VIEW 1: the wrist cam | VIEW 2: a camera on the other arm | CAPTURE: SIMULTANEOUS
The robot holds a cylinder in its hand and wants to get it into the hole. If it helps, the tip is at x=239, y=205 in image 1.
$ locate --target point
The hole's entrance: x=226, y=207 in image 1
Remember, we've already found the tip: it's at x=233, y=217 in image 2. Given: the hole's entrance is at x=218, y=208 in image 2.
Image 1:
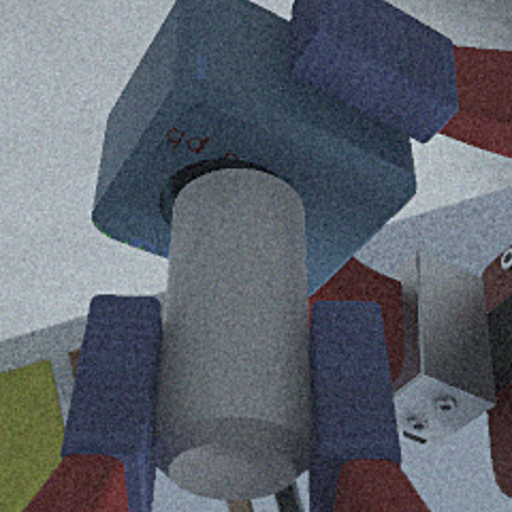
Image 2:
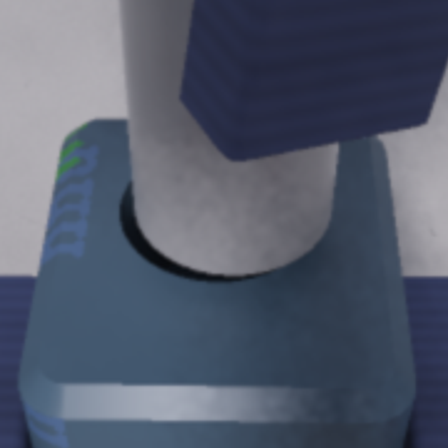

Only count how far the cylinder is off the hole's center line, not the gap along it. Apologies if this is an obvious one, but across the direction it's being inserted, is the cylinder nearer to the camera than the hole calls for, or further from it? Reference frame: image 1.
nearer
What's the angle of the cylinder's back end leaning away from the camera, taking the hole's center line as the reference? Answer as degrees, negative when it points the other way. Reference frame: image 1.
0
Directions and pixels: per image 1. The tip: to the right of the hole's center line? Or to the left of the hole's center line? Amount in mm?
1.8 mm right
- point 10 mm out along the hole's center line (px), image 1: x=224, y=262
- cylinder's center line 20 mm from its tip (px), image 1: x=236, y=321
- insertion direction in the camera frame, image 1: [-0.01, -0.79, 0.61]
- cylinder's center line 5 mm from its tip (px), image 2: x=233, y=178
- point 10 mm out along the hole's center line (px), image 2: x=218, y=126
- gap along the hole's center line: 0.1 mm
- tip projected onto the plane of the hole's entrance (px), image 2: x=233, y=218
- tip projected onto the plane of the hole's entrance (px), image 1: x=239, y=204
